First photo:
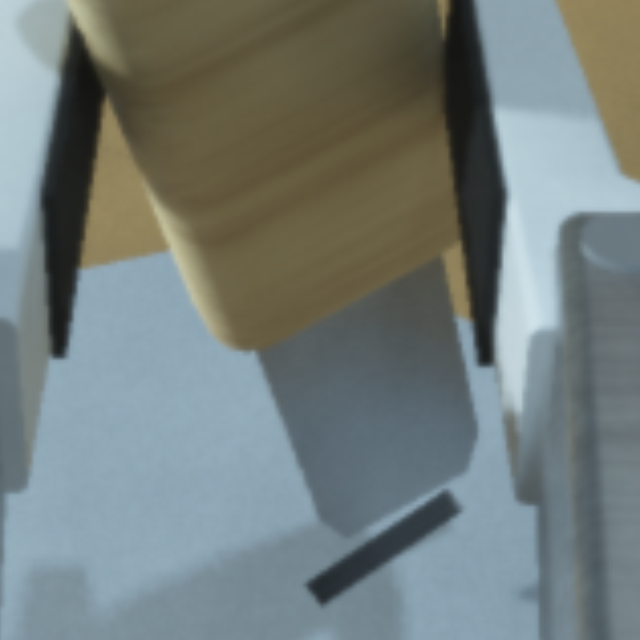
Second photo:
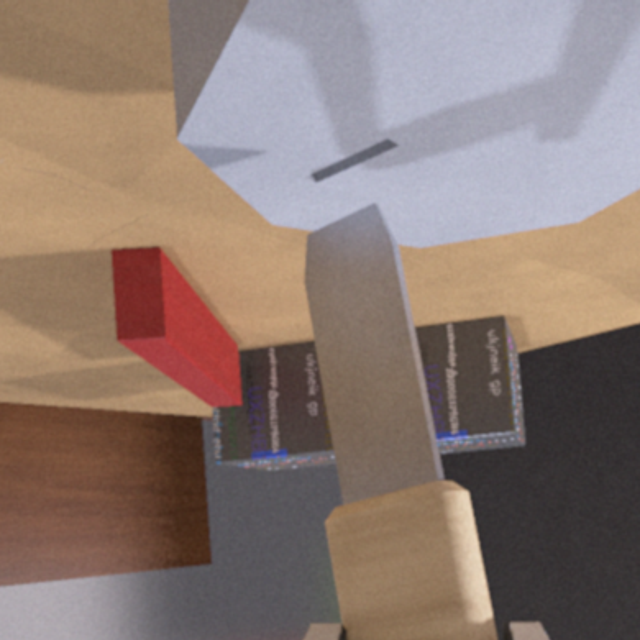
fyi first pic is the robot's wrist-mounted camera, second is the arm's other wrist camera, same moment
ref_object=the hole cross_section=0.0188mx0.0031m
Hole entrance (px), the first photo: (385, 546)
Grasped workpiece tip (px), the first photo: (404, 500)
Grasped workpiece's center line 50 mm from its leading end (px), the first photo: (329, 245)
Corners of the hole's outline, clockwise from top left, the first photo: (304, 584), (447, 488), (465, 509), (321, 607)
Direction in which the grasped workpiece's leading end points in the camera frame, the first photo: [0.21, 0.60, 0.77]
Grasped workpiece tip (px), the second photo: (342, 219)
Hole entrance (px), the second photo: (350, 162)
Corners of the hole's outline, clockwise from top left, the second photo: (303, 177), (388, 138), (399, 145), (316, 183)
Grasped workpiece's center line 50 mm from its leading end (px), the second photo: (395, 508)
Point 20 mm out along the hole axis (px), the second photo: (359, 277)
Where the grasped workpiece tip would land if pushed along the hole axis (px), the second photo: (337, 162)
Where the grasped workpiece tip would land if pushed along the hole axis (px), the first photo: (406, 548)

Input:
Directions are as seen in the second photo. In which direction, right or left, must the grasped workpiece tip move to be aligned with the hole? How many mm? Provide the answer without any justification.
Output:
Right, 2.1 mm

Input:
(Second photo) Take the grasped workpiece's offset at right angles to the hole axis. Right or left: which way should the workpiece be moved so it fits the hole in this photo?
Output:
right

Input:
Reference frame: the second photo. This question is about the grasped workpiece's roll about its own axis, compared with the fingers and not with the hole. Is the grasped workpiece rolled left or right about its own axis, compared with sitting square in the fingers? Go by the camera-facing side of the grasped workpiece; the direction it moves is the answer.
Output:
Left

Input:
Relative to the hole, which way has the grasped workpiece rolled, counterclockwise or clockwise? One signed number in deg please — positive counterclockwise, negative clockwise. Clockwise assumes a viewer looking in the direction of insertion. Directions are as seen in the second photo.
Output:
-8

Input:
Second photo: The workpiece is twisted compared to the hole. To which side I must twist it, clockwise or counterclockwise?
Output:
Counterclockwise

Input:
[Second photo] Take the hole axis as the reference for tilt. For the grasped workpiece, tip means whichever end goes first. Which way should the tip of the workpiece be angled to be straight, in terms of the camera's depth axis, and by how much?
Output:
Toward the camera, 5°

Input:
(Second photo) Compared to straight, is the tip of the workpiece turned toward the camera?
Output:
No

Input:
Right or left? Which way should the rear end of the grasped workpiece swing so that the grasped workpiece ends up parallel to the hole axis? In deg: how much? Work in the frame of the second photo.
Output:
Left, 6°

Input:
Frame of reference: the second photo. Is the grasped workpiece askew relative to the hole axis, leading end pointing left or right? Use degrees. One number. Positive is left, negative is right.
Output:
6

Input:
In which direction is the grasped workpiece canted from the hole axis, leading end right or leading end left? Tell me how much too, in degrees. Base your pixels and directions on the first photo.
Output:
Right, 6°

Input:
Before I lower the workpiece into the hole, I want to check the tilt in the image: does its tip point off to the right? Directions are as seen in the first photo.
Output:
Yes
